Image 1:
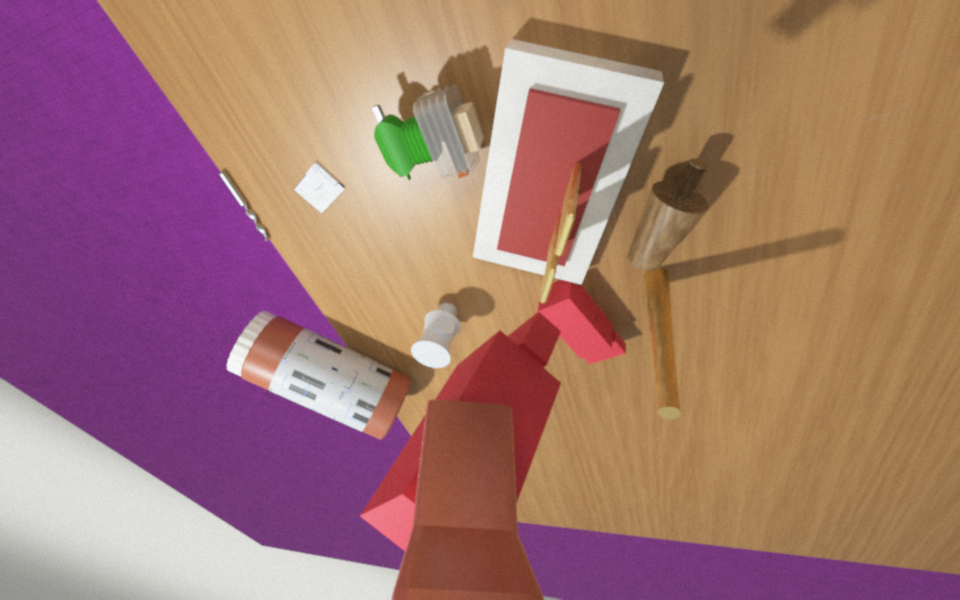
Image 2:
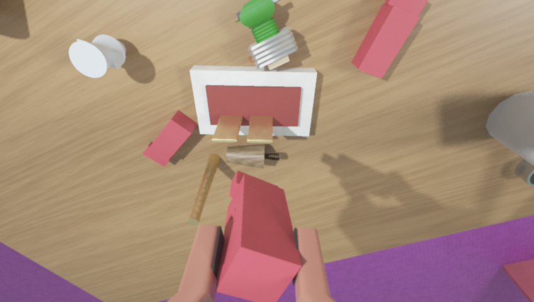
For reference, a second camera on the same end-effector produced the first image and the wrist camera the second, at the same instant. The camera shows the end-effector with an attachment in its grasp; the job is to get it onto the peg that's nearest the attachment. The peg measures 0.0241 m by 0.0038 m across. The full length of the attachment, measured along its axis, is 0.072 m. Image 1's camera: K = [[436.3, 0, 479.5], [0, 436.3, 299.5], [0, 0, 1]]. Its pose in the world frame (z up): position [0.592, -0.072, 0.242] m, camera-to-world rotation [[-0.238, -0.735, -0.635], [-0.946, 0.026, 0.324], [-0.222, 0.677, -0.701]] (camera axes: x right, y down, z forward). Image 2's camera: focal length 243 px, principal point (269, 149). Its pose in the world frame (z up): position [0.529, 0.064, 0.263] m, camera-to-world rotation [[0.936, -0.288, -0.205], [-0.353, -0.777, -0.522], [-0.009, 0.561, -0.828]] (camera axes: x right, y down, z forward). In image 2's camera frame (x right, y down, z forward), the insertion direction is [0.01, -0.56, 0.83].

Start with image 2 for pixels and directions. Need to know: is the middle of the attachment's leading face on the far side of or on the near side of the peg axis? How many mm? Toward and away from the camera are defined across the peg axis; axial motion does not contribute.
near side, 9 mm
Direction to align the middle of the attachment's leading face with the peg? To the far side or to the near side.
far side
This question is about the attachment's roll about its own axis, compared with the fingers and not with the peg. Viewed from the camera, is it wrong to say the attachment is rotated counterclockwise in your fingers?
Yes
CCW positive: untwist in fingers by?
+25°
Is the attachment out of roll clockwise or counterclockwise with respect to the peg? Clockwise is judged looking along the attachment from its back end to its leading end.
clockwise
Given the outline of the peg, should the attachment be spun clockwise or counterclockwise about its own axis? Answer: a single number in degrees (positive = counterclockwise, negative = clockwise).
26
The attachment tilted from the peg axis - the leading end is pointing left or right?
left
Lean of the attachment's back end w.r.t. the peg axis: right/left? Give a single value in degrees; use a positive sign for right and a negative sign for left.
3
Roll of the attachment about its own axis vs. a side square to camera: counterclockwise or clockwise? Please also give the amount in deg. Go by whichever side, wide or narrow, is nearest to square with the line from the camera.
clockwise, 26°
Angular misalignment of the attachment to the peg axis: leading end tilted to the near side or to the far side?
far side
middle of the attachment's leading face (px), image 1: (522, 341)
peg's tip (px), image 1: (564, 236)
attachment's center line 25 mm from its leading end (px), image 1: (496, 392)
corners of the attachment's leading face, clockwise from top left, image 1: (488, 350), (538, 310), (562, 331), (508, 368)
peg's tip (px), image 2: (259, 142)
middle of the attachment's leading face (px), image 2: (255, 184)
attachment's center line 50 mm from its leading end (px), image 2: (256, 238)
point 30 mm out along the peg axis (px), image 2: (258, 161)
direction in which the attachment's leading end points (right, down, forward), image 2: [-0.07, -0.39, 0.92]
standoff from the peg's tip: 68 mm
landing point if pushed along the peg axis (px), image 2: (259, 133)
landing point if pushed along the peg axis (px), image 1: (545, 232)
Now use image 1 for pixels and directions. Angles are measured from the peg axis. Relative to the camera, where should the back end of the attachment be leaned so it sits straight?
Away from the camera
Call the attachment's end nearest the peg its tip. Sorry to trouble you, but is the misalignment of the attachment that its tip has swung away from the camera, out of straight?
Yes
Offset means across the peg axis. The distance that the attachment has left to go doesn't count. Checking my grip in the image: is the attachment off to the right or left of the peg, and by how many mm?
Left, 9 mm
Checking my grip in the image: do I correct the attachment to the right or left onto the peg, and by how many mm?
Right, 9 mm
